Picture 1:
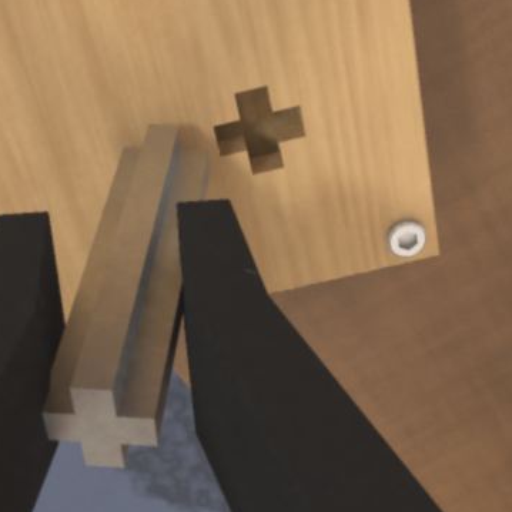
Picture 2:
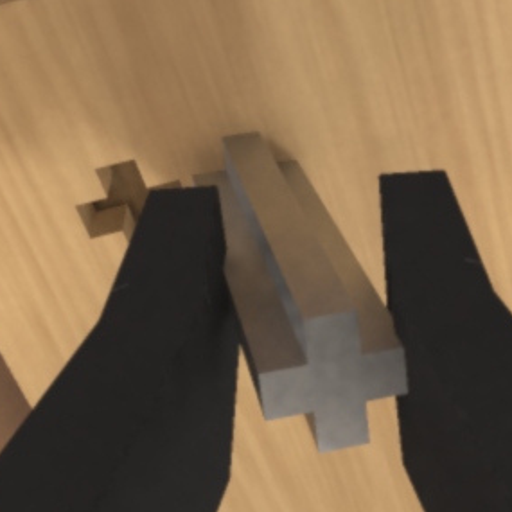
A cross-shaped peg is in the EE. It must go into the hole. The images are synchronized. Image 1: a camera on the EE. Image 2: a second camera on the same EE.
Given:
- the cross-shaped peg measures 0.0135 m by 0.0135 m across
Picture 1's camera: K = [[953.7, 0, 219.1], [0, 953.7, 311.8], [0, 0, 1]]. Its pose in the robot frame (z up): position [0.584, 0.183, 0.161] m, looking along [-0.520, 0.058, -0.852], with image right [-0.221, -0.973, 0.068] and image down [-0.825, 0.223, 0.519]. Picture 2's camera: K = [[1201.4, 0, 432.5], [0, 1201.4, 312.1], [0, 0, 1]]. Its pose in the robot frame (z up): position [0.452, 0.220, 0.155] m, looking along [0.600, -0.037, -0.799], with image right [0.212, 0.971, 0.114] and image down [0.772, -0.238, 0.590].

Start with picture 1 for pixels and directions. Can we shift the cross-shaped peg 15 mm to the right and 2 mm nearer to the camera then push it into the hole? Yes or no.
No. Swing the cross-shaped peg's rear end 11° to the right and 10° nearer to the camera, pivoting on its tip. Twist it 11° anticlockwise, as seen from its rear end. Then make that move, and slide it straight in.
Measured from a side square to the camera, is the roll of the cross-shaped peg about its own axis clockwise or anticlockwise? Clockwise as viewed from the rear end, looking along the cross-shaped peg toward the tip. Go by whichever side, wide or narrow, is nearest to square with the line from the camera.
Anticlockwise
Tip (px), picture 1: (166, 161)
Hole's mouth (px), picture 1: (259, 131)
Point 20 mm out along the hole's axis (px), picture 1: (274, 182)
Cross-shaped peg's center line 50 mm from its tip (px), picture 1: (107, 394)
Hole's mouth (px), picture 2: (134, 209)
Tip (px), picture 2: (246, 184)
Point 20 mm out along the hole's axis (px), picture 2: (119, 299)
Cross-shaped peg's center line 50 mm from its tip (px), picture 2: (325, 355)
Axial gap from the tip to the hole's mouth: 2 mm
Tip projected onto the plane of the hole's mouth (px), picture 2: (247, 177)
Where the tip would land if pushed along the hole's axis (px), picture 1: (166, 157)
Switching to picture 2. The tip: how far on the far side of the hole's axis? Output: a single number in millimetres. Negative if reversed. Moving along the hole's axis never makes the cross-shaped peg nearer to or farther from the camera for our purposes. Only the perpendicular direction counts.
-7
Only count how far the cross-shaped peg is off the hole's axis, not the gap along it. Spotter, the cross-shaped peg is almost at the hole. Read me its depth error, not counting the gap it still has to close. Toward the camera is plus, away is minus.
+7 mm
